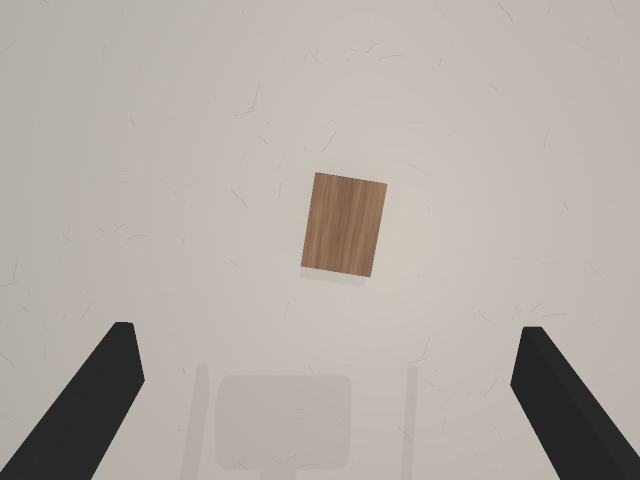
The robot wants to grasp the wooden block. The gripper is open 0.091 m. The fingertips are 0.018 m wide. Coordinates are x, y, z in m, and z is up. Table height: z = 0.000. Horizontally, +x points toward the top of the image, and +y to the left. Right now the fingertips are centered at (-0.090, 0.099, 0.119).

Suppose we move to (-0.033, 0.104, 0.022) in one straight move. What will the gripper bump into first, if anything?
Nothing
